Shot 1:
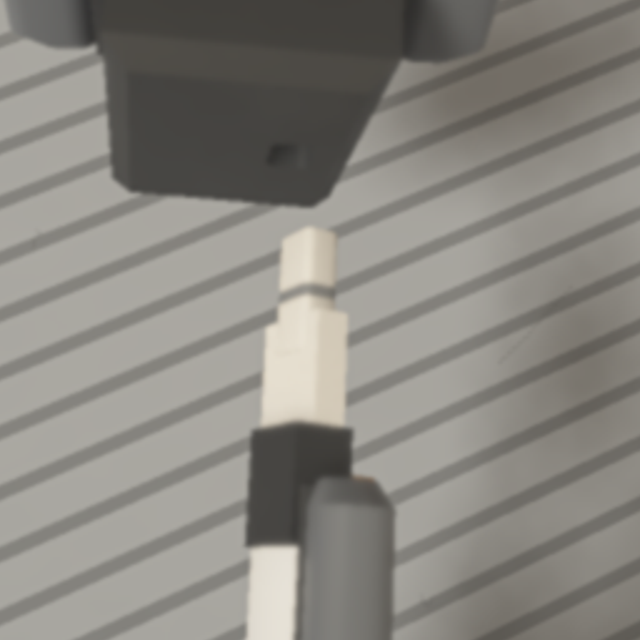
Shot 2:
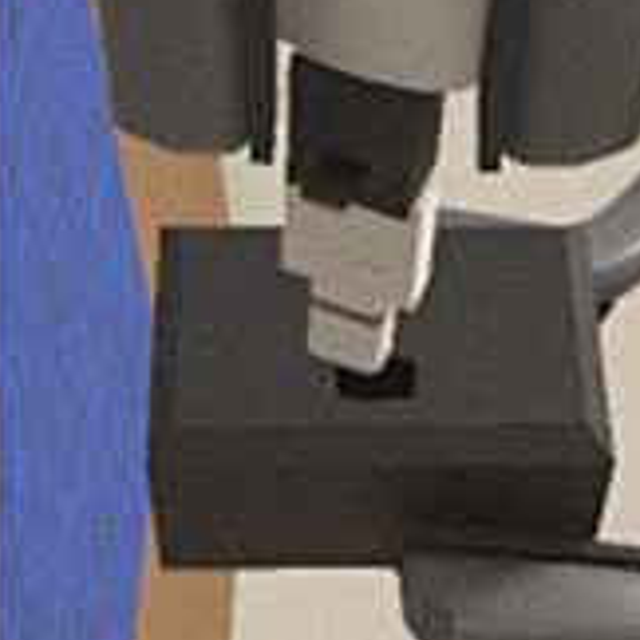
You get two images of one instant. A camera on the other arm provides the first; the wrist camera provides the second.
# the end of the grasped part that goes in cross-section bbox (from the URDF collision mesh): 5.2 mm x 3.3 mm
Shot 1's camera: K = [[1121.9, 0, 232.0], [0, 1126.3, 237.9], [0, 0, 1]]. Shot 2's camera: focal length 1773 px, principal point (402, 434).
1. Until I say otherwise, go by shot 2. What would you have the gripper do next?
Twist the grasped part 23 deg counterclockwise, as seen from its tail end. Shift the grasped part 2 mm right and 2 mm away from the camera. Then slide it straight in.

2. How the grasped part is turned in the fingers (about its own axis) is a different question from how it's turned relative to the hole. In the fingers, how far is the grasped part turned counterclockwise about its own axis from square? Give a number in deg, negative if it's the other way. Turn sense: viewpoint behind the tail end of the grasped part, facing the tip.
-20
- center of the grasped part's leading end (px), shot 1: (309, 236)
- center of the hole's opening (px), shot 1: (290, 156)
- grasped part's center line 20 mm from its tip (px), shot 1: (299, 464)
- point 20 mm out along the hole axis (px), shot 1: (278, 380)
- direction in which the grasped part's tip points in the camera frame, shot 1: [0.06, -0.95, 0.31]
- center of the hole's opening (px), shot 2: (376, 378)
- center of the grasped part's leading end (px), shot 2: (349, 347)
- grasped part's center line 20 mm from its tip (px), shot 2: (364, 137)
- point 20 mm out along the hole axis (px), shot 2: (383, 186)
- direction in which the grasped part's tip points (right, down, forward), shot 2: [-0.07, 0.58, 0.82]
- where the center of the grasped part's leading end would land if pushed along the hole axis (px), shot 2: (348, 404)
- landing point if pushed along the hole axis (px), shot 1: (312, 166)
